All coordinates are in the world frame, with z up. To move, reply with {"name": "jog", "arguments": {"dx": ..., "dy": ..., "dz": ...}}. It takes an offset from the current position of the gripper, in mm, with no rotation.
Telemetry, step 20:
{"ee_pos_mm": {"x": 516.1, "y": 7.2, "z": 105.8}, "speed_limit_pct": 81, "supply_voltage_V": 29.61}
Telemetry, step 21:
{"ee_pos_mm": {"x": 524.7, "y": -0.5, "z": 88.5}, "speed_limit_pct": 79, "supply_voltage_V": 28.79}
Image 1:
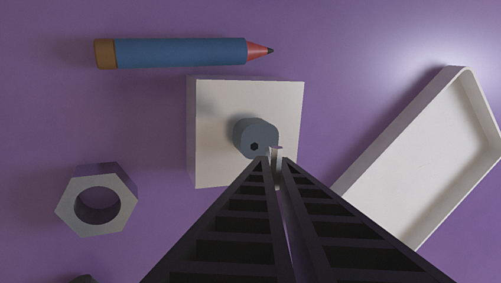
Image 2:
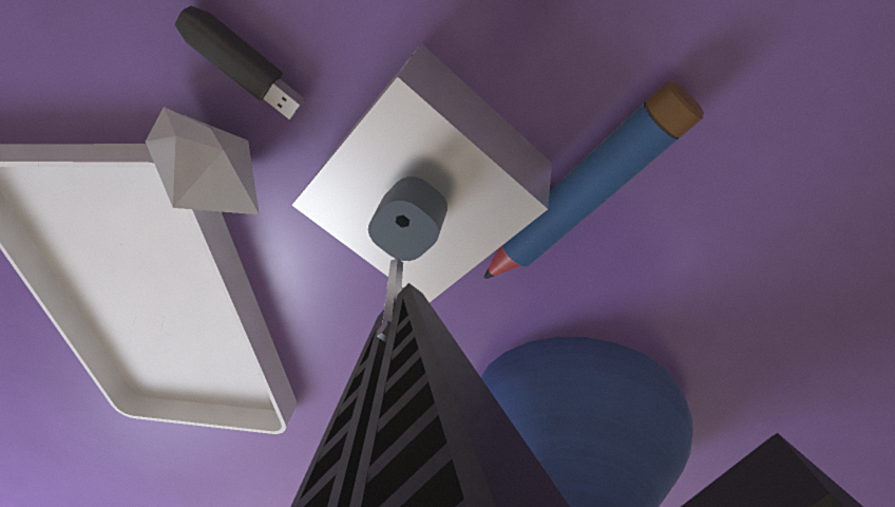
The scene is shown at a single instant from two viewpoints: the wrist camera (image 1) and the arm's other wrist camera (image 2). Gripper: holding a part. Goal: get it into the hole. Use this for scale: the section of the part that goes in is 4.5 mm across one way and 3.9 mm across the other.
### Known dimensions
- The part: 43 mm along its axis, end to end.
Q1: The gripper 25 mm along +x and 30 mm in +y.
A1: {"name": "jog", "arguments": {"dx": 25.0, "dy": 30.0, "dz": 0.0}}

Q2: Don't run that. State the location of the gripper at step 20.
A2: {"x": 516.1, "y": 7.2, "z": 105.8}
